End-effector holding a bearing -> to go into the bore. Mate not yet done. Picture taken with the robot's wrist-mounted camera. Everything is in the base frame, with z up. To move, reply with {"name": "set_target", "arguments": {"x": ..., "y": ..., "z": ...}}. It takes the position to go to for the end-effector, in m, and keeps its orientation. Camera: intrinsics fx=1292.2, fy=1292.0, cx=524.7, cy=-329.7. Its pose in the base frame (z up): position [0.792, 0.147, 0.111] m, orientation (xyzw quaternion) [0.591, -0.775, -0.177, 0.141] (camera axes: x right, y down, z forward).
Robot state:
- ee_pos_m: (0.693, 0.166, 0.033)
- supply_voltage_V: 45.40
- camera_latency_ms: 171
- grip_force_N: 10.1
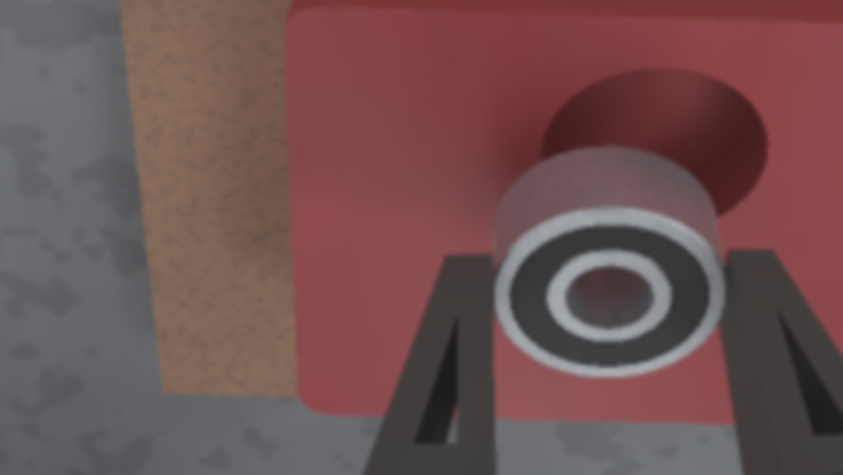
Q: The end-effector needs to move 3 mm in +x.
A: {"name": "set_target", "arguments": {"x": 0.696, "y": 0.166, "z": 0.033}}
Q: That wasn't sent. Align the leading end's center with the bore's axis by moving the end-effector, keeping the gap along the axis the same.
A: {"name": "set_target", "arguments": {"x": 0.697, "y": 0.160, "z": 0.033}}
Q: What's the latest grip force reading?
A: 10.1 N
